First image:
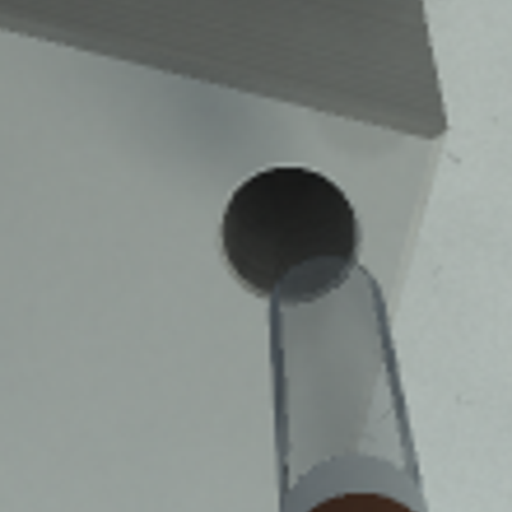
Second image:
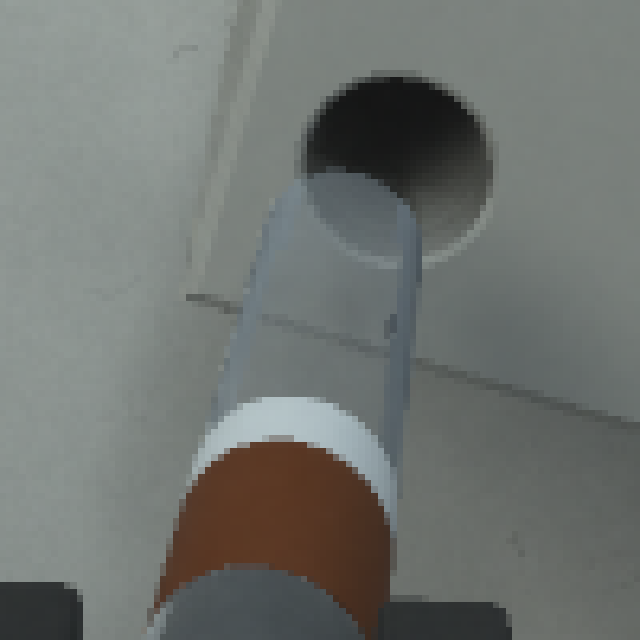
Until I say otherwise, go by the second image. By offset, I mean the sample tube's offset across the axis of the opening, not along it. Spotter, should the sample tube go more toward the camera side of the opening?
No

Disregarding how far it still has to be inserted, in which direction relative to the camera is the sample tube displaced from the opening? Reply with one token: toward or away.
toward

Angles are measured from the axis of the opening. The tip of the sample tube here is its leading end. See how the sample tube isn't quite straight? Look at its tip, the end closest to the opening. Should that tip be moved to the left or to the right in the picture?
Left

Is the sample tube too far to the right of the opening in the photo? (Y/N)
N

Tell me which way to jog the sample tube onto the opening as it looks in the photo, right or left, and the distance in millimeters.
Right, 4 millimeters

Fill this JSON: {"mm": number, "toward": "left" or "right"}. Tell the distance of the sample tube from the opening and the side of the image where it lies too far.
{"mm": 4, "toward": "left"}
